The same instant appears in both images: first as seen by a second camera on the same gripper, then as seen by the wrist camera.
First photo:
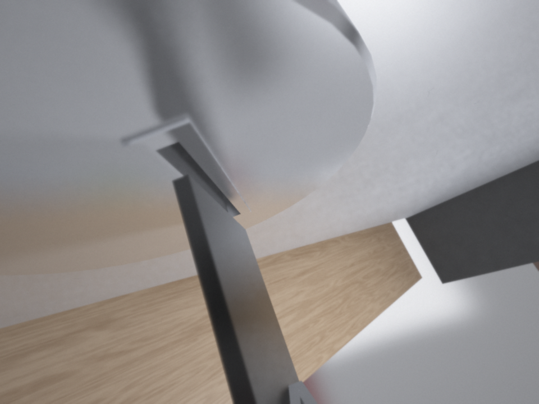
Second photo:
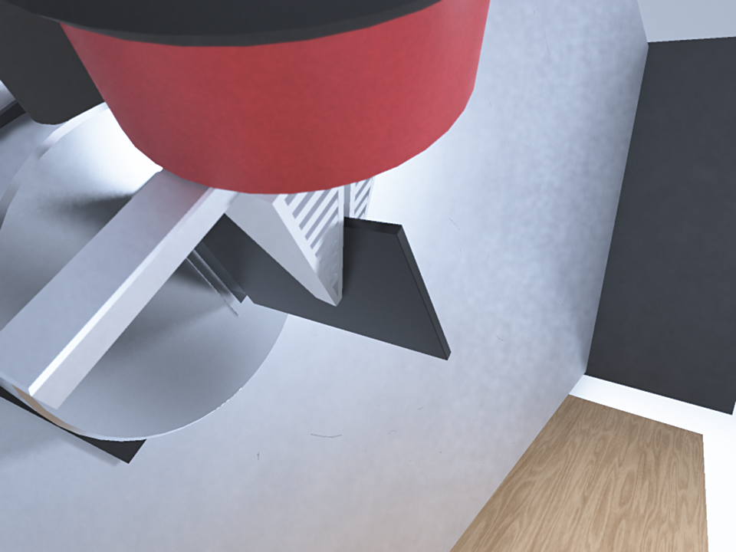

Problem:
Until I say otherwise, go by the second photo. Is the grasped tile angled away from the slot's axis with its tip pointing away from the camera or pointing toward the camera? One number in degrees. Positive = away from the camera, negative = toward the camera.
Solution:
0

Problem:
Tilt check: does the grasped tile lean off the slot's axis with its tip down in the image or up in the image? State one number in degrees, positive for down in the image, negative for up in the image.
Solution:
0

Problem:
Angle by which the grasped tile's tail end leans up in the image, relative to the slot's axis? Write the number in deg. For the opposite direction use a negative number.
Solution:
0

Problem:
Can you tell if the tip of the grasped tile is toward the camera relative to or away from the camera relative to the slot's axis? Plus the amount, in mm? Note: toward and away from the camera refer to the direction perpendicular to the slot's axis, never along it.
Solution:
0 mm
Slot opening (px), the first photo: (213, 193)
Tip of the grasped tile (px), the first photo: (222, 213)
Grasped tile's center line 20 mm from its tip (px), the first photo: (244, 281)
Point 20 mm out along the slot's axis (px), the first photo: (234, 258)
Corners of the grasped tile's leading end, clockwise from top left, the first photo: (171, 180), (188, 173), (245, 228), (237, 231)
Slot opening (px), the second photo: (204, 252)
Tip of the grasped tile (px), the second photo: (217, 254)
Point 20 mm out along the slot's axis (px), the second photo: (242, 261)
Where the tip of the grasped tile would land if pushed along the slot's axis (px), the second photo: (205, 251)
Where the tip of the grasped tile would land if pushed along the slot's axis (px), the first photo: (215, 193)
